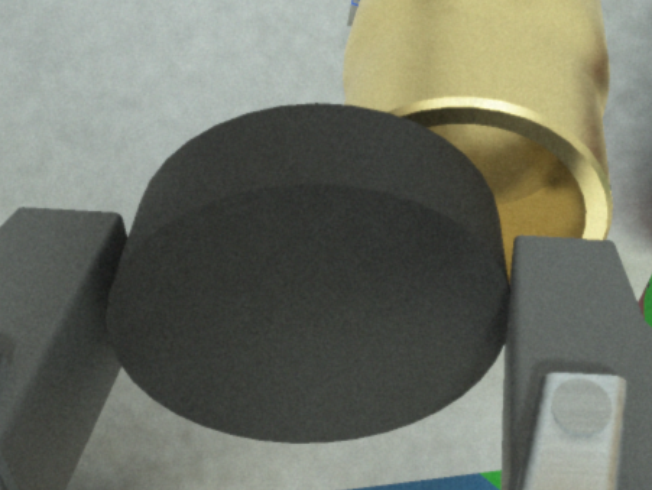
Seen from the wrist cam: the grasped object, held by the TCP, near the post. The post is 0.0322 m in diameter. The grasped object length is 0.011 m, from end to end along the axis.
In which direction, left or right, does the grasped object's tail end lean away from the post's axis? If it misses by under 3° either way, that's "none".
Right
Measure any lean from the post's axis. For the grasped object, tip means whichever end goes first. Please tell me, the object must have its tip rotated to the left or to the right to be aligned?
To the right.
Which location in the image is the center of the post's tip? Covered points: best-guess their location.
(465, 218)
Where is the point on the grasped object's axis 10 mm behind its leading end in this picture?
(317, 320)
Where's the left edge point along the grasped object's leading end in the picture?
(136, 232)
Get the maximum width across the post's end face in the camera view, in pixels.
283 px
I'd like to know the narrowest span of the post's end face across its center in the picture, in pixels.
205 px
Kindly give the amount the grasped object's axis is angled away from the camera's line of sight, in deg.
47°
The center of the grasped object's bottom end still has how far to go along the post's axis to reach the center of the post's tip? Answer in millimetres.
4.8 mm
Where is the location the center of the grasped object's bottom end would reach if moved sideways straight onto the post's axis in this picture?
(463, 251)
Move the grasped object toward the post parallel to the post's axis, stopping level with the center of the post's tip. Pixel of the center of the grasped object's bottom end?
(332, 208)
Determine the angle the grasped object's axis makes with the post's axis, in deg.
7°
